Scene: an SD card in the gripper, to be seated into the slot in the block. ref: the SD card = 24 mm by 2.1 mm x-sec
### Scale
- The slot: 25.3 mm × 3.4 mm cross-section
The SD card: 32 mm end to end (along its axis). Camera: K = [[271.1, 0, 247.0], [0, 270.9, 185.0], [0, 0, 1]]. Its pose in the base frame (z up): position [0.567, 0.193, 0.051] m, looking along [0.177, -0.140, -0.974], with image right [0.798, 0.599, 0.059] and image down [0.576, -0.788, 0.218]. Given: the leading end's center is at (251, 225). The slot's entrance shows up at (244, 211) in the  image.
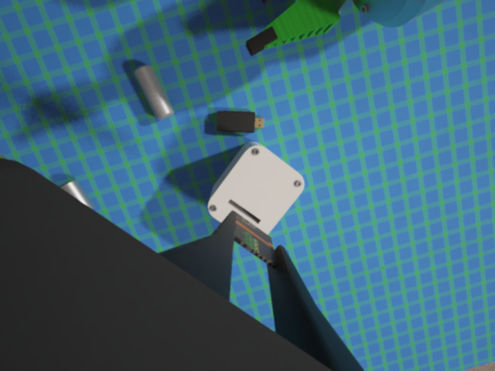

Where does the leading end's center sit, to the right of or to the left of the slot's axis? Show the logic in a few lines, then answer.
Leading end at (251, 225), slot at (244, 211)
Gap along the axis ≈ 39.6 mm
Pushed straight in, it lands at (247, 203)
Its miss has a component of 4.0 px to the right
Scale that way ≈ 1.52 px/mm
Offset = 4.0 / 1.52 = 2.6 mm
Answer: Right
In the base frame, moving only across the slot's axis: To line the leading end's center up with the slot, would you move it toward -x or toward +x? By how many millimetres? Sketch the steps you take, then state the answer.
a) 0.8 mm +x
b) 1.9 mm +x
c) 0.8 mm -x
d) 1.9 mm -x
Move to the right ≈ -2.6 mm, along [0.69, 0.73, 0.00]
Move further from the camera ≈ 5.1 mm, along [0.73, -0.69, 0.00]
x: -2.6 × 0.69 + 5.1 × 0.73 = 1.9 mm
Answer: b
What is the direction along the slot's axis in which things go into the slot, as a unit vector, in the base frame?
[0.00, 0.00, -1.00]
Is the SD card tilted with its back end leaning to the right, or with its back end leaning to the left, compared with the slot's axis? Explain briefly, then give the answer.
Leading end at (251, 225)
30 mm back along its center line: (252, 249)
If it were straight, that would be at (257, 252)
The difference has a component of 3.6 px to the left
At about 2.46 px/mm, that's 3.6 / 2.46 = 1.5 mm
Its back end leans asin(1.5 / 30) = 3° that way, so its leading end points to the right
Answer: Left
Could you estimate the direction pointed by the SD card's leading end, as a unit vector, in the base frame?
[0.07, 0.00, -1.00]
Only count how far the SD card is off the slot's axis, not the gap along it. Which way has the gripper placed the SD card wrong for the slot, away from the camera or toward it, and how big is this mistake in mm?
Toward the camera, 5.1 mm.
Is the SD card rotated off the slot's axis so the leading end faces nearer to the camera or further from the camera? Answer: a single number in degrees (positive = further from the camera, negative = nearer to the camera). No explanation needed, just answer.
3
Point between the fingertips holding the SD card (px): (251, 237)
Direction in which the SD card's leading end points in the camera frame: [0.00, -0.18, 0.98]
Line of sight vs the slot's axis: 18°
